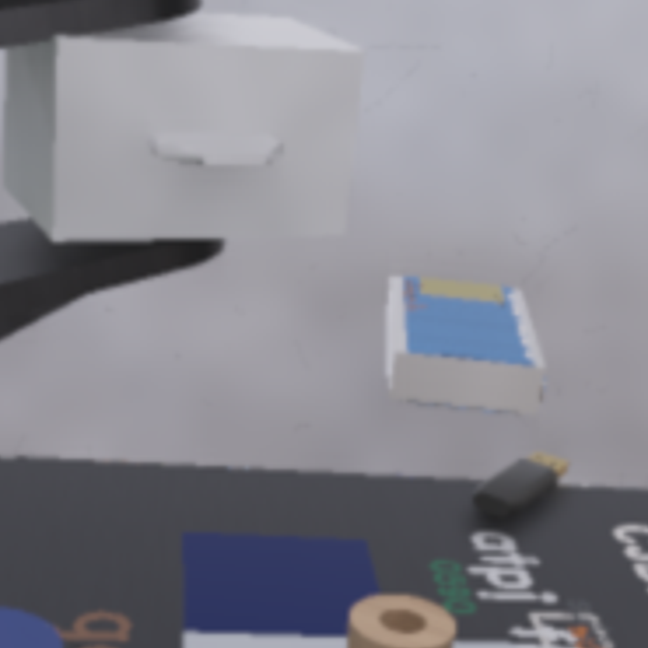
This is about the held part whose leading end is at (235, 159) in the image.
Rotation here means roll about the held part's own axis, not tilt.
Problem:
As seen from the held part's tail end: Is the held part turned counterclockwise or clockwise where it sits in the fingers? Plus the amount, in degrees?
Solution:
10° counterclockwise
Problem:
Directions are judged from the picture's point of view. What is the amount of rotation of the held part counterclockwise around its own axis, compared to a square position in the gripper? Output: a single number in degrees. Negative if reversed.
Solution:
-10
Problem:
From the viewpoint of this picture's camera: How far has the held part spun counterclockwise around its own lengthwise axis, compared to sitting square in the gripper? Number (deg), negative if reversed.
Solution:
-10
